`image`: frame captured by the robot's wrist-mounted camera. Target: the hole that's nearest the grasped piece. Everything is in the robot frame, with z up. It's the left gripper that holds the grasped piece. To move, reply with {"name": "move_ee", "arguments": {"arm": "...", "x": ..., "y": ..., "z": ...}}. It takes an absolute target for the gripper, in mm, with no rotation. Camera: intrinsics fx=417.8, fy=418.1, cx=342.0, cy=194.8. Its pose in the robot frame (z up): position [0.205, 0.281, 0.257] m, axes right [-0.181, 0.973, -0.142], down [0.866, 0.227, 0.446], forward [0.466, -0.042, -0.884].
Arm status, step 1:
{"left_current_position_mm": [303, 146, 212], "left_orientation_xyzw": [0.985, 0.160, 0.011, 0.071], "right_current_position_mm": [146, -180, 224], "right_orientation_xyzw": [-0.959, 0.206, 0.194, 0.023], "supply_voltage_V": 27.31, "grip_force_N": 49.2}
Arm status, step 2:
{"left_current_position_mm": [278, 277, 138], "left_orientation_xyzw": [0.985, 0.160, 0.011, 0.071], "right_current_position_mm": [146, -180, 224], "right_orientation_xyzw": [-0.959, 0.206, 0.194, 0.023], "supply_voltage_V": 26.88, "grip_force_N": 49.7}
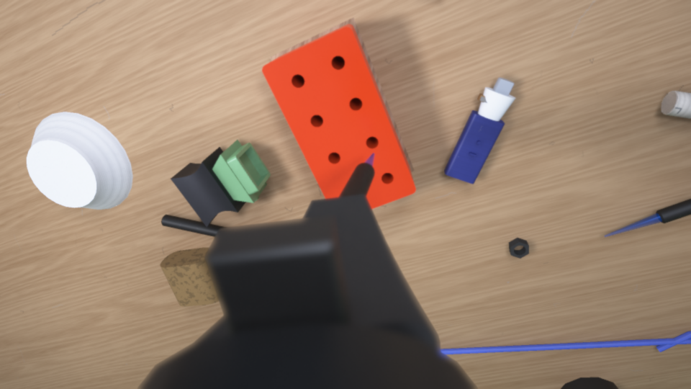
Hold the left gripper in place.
{"name": "move_ee", "arguments": {"arm": "left", "x": 278, "y": 277, "z": 138}}
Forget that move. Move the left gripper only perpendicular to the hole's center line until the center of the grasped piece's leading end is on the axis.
{"name": "move_ee", "arguments": {"arm": "left", "x": 278, "y": 277, "z": 138}}
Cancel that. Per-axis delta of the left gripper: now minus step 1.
[-25, 131, -74]
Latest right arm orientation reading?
[-0.959, 0.206, 0.194, 0.023]
